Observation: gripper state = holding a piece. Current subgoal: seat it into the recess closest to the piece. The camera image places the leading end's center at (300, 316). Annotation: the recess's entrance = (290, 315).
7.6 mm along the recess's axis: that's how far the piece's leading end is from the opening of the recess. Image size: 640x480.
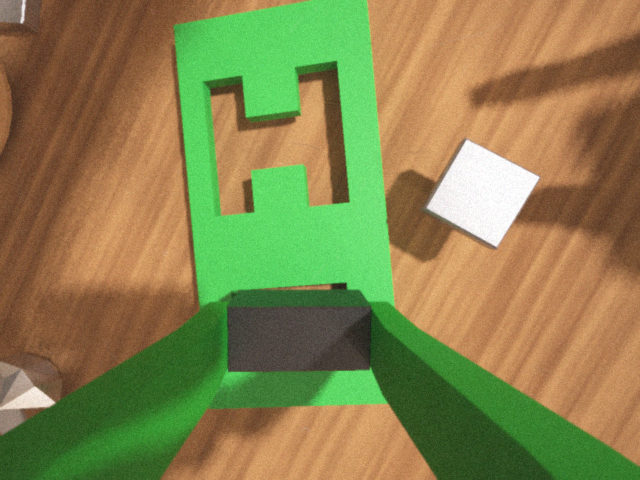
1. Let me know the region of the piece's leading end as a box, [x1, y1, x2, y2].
[241, 290, 358, 342]
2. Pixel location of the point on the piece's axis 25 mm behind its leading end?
(299, 337)
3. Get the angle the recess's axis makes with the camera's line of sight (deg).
17.5°
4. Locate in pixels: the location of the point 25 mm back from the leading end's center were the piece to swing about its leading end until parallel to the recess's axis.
(287, 331)
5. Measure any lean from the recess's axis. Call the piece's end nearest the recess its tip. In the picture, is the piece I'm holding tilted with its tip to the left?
Yes
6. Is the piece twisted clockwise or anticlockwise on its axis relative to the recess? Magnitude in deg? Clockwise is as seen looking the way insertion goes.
Clockwise, 6.1°
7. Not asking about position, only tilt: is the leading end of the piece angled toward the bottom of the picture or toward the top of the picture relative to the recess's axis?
Up
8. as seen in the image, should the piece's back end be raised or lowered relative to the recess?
it should be raised.
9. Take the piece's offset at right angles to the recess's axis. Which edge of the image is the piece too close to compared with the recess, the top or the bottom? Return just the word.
top
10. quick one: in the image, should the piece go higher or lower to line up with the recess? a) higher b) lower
b
